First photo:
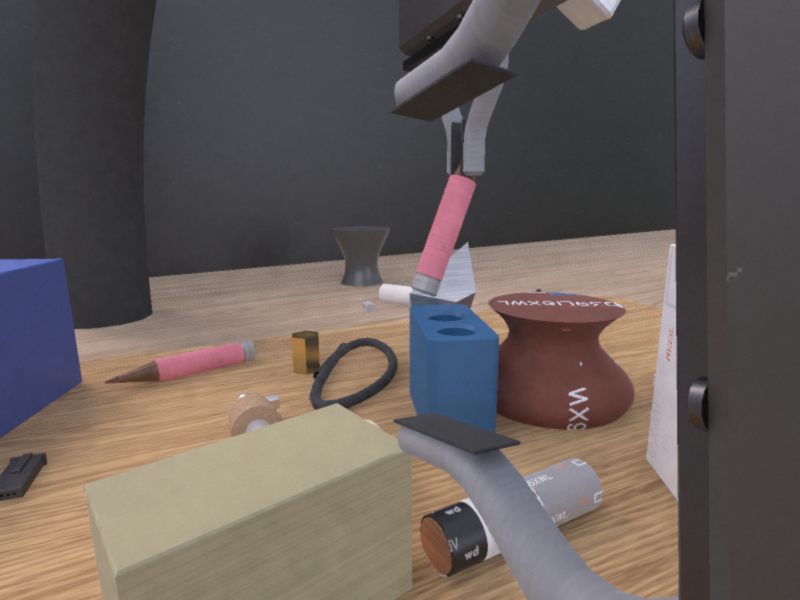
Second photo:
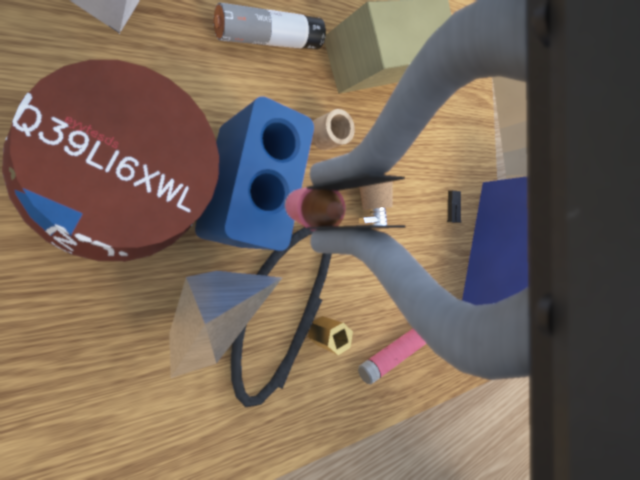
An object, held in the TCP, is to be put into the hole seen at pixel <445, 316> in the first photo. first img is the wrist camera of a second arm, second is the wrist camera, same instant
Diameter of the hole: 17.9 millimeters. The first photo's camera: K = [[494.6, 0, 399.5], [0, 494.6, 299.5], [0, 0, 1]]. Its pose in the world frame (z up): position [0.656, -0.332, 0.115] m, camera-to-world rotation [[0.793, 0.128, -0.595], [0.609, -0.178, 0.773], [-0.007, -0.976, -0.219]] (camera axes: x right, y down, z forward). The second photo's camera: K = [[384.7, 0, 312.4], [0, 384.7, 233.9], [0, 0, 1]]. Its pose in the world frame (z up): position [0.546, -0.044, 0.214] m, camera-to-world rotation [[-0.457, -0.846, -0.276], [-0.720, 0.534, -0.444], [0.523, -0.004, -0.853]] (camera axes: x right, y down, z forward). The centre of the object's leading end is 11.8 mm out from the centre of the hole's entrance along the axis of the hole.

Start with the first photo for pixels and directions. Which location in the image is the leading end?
x=423, y=292
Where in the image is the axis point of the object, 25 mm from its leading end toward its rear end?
x=439, y=247
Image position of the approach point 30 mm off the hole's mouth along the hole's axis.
x=445, y=258
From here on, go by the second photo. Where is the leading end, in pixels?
x=300, y=205
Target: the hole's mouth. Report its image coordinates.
x=269, y=191
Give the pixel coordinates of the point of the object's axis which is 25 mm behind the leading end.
x=306, y=206
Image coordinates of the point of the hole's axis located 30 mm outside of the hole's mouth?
x=301, y=184
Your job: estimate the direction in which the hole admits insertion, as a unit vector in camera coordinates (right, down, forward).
[-0.52, 0.00, 0.85]
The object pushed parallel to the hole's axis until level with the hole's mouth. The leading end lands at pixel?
x=287, y=206
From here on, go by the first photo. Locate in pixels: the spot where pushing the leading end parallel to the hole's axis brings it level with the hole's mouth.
x=422, y=314
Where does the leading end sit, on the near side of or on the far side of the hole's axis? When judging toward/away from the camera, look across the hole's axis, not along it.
Far side
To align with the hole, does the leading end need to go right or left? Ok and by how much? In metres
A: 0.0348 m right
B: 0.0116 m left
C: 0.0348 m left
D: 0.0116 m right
D
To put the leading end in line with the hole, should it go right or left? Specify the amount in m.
Right, 0.0116 m
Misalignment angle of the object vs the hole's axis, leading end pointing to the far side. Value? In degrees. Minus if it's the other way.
-15
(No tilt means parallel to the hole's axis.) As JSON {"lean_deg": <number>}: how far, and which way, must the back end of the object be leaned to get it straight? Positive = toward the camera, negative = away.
{"lean_deg": 15}
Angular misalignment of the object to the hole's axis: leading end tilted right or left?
Left
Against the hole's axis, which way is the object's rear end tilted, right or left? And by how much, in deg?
Right, 19°
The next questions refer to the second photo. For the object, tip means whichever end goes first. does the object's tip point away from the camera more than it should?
yes
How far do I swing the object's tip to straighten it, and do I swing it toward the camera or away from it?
24°, toward the camera
